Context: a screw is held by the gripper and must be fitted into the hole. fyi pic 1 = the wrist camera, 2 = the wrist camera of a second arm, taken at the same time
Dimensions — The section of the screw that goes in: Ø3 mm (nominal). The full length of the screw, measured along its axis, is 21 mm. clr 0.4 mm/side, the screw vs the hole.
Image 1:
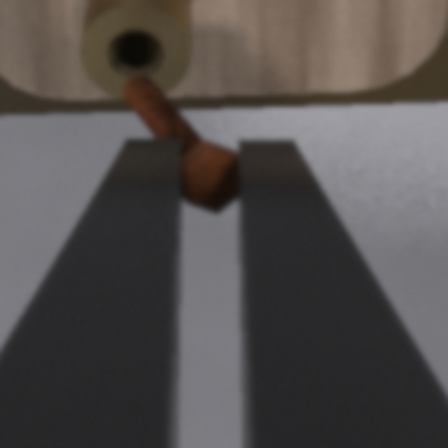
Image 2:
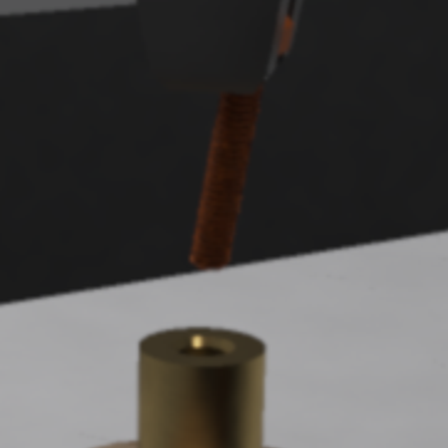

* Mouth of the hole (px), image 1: (135, 53)
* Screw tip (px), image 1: (138, 90)
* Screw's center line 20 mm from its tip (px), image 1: (210, 176)
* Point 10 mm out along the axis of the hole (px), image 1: (131, 112)
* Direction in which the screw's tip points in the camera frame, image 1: [-0.25, -0.23, 0.94]
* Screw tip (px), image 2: (209, 261)
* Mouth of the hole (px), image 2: (202, 346)
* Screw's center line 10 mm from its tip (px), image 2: (230, 150)
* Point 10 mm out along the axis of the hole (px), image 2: (205, 221)
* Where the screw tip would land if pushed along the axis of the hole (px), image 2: (206, 348)
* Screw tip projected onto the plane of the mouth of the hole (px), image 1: (141, 49)

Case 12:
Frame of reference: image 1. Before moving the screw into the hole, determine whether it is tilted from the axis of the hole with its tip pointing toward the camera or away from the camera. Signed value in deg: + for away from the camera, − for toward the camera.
13

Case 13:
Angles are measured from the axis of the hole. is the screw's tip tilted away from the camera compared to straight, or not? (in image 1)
yes

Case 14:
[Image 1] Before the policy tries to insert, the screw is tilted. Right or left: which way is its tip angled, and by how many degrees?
Left, 17 degrees

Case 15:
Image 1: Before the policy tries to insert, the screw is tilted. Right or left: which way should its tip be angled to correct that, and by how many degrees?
Right, 17 degrees

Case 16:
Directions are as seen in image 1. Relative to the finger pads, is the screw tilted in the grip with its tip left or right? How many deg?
Left, 18 deg

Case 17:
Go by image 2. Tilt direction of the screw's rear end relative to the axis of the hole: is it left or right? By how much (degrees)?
Right, 8 deg

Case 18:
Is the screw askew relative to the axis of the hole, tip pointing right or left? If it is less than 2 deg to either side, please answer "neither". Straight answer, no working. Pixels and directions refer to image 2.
Left
